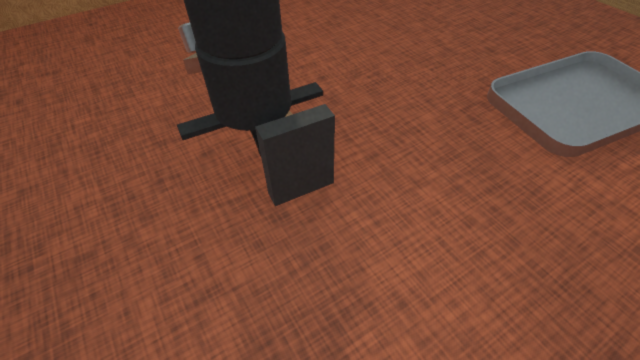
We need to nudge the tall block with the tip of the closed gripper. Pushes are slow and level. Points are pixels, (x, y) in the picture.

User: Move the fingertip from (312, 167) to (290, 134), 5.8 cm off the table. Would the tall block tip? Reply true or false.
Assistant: true
